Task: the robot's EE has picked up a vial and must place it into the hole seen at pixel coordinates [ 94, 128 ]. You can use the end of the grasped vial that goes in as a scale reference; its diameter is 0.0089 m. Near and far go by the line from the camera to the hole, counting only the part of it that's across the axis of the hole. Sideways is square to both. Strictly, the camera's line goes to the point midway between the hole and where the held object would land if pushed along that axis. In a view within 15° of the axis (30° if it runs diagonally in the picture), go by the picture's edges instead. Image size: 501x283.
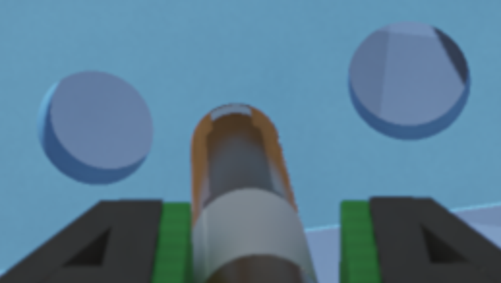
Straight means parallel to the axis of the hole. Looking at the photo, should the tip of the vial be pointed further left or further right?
It should be pointed further right.
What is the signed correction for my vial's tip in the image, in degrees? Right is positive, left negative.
8°
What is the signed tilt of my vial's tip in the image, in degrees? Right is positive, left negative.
-8°
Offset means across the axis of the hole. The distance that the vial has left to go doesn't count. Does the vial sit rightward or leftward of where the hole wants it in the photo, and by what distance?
Rightward, 13 mm
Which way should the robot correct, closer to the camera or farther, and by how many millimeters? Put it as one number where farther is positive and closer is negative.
+10 mm
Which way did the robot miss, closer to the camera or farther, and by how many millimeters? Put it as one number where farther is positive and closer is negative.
-10 mm
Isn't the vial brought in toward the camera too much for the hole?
Yes
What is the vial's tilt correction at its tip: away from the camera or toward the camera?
The tip needs 5° toward the camera.
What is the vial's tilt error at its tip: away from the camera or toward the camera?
The tip is off by 5° away from the camera.
